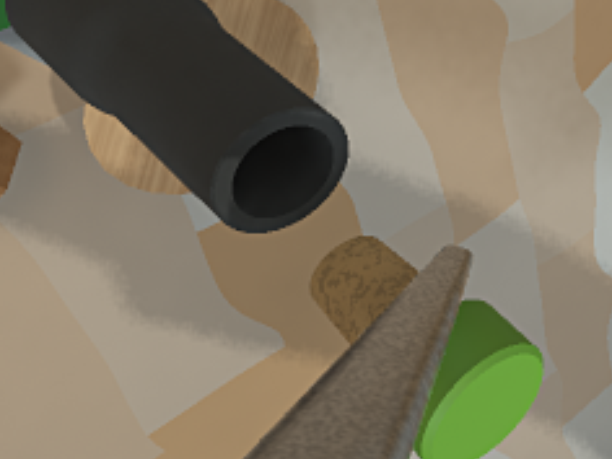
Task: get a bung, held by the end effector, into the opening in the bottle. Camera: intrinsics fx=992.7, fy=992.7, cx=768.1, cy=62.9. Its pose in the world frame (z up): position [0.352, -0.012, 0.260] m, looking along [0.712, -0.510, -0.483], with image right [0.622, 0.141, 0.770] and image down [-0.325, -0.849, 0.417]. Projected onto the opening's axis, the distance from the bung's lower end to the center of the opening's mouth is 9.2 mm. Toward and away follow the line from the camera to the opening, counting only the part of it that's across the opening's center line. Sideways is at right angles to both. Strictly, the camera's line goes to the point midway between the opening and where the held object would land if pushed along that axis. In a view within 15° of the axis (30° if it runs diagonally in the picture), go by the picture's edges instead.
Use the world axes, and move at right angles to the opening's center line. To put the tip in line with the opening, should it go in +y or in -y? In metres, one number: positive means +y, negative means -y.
0.0162
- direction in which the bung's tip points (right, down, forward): [-0.76, -0.46, 0.47]
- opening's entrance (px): [284, 172]
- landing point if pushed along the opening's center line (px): [316, 241]
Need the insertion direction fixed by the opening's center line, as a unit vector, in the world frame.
[0.00, 0.00, -1.00]
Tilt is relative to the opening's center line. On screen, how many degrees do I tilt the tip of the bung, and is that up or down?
2°, down
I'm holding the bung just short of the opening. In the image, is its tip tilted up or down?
Up
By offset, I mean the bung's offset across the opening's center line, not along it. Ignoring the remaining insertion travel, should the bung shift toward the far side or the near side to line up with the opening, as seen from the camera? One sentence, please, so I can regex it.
It should shift toward the near side.
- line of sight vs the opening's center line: 43°
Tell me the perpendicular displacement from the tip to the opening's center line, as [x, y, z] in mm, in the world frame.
[-3.6, 16.2, 0.0]
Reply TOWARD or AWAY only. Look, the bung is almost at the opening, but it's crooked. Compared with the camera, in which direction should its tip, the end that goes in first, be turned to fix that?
AWAY
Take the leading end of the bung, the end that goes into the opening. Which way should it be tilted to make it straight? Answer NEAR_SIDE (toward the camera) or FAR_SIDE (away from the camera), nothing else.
FAR_SIDE
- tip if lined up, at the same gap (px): [317, 201]
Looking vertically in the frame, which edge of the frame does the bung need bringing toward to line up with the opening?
The top edge
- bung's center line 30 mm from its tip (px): [463, 384]
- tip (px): [348, 270]
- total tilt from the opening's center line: 3°
